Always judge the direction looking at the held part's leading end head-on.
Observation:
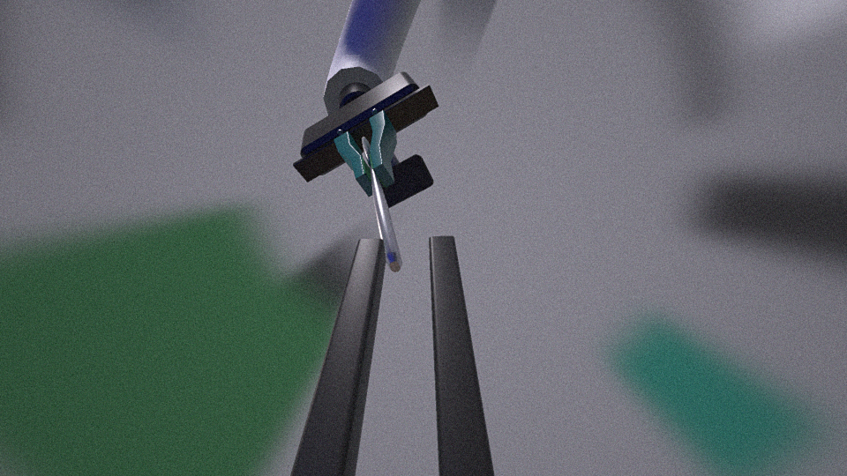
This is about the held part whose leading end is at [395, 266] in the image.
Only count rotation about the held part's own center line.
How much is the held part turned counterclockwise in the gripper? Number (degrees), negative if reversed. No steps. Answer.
-11
